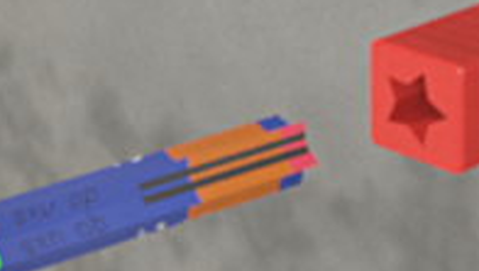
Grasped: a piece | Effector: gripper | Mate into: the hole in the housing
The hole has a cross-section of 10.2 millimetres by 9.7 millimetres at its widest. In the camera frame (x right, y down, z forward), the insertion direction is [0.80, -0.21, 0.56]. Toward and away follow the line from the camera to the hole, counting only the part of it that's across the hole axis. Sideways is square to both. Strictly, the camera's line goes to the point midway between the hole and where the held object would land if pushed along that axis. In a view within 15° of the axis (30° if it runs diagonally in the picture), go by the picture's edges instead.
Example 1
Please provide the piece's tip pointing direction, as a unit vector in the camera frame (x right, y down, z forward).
[0.90, -0.22, 0.38]
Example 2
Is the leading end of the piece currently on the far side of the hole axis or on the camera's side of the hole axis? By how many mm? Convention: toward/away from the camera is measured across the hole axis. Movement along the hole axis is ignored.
Far side, 0.5 mm
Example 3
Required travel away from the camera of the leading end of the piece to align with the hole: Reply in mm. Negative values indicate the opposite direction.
-0.5
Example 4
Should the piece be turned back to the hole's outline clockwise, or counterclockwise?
counterclockwise
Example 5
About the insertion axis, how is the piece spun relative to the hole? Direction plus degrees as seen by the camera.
CW 8°
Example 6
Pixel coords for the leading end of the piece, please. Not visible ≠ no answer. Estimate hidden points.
(297, 146)
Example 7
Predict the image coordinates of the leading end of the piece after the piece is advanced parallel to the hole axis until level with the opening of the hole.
(408, 103)
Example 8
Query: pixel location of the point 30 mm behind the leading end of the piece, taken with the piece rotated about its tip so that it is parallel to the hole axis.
(106, 220)
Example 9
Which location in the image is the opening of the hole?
(413, 107)
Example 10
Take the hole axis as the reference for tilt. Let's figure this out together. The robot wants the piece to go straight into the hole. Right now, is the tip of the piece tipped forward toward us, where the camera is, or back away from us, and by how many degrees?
Forward toward us, 11 degrees.
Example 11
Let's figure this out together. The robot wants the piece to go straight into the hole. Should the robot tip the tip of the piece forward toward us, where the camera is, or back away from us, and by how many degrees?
Back away from us, 11 degrees.
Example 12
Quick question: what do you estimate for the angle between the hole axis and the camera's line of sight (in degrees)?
45°
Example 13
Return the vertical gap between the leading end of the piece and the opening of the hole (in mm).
19.7 mm
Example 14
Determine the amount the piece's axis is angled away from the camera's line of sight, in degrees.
60°
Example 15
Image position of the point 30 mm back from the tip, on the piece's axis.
(78, 216)
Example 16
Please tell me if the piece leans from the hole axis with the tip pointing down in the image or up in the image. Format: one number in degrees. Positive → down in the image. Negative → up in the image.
3
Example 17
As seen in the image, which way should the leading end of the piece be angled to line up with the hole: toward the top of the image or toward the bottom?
top
